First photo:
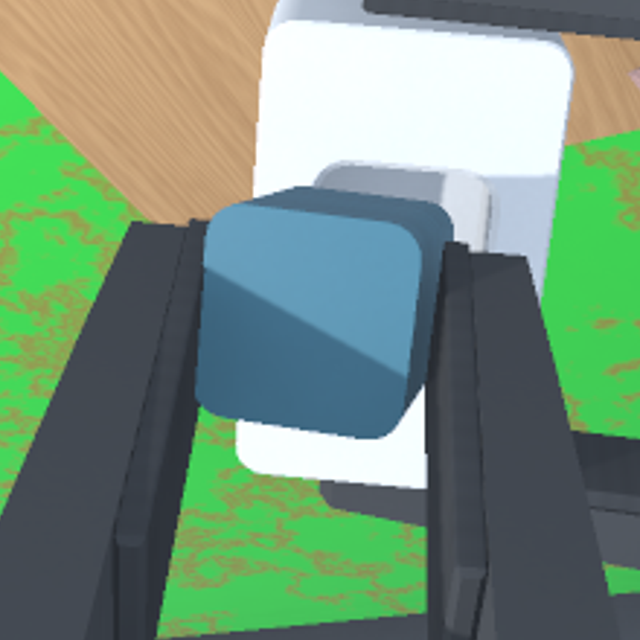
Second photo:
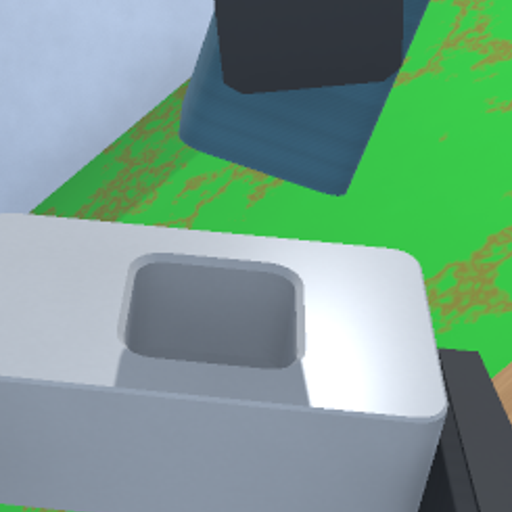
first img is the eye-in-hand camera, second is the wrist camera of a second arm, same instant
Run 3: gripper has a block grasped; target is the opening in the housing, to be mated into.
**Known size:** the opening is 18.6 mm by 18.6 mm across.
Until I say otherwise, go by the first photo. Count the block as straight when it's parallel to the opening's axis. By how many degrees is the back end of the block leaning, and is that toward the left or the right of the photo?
9°, toward the left.
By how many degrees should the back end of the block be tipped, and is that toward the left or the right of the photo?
9°, toward the right.
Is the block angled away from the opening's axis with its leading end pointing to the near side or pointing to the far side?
Far side
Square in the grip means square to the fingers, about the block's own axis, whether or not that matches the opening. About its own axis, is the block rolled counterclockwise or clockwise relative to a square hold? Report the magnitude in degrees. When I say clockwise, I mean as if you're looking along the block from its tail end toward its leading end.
Clockwise, 1°
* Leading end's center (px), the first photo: [355, 284]
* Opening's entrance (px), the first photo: [399, 254]
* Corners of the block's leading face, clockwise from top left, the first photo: [275, 182], [458, 204], [435, 388], [256, 361]
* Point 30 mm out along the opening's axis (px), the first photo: [403, 374]
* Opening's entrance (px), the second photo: [213, 306]
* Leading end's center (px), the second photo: [260, 146]
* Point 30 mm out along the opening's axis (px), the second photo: [242, 47]
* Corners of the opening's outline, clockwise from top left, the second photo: [138, 253], [296, 268], [299, 367], [120, 349]
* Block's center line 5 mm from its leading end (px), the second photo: [278, 101]
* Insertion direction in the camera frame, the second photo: [-0.06, 0.79, 0.61]
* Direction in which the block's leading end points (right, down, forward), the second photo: [-0.31, 0.83, 0.46]
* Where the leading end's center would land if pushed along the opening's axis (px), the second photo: [242, 285]
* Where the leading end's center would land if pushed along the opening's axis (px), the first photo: [357, 223]
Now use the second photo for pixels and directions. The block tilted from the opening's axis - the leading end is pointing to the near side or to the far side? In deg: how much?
Near side, 11°
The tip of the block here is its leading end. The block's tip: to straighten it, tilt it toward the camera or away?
Away, by 11°.
